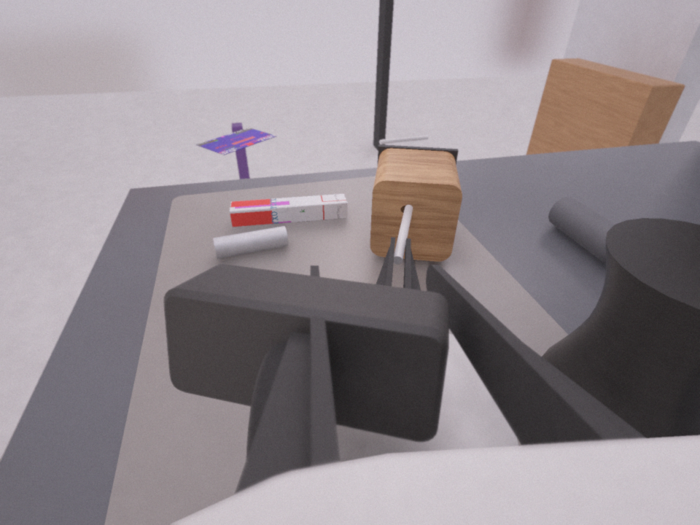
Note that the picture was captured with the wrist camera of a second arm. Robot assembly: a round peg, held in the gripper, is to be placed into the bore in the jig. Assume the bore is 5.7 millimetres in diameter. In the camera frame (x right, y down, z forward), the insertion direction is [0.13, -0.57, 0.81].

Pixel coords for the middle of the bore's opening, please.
x=404, y=209
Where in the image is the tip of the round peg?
x=408, y=208
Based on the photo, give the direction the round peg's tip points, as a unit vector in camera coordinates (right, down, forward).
[0.21, -0.52, 0.83]
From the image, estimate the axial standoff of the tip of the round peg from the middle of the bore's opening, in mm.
1.0
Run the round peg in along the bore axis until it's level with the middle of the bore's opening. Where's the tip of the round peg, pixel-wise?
x=408, y=207
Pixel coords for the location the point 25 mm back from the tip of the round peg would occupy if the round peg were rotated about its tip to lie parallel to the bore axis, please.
x=408, y=227
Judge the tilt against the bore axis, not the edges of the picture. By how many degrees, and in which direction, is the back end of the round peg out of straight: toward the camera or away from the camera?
3°, toward the camera
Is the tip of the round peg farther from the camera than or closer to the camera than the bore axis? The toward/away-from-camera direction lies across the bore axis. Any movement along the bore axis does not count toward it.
Closer
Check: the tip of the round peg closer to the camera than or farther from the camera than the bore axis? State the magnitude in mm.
1.6 mm closer
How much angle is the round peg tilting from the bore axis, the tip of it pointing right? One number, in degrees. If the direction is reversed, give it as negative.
+5
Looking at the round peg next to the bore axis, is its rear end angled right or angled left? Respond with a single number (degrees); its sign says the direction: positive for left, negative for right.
+5
